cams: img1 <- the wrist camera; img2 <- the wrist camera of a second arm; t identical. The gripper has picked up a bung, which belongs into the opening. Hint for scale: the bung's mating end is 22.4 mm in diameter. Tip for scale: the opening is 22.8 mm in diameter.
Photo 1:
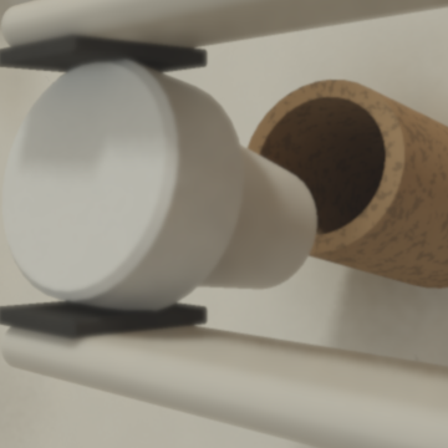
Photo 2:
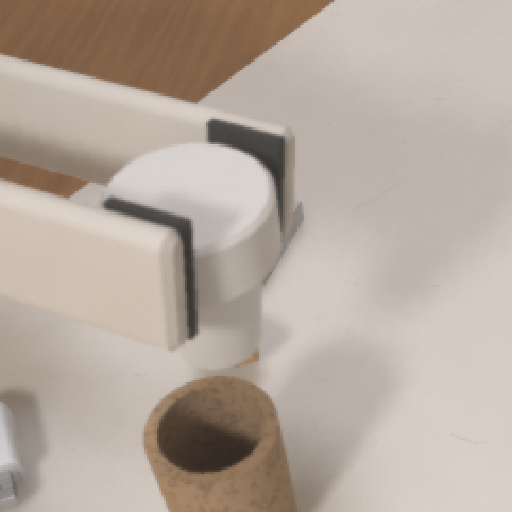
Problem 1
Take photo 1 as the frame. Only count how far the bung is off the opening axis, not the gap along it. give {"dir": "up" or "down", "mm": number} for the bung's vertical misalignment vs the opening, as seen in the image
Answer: {"dir": "down", "mm": 12}

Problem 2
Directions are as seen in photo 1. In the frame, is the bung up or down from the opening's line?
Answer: It's down from the line in the frame.

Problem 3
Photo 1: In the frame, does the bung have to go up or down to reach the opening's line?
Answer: It has to go up in the frame.

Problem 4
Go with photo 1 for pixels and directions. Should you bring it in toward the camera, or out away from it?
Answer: Out away from it

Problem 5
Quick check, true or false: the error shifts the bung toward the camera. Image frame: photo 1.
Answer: True
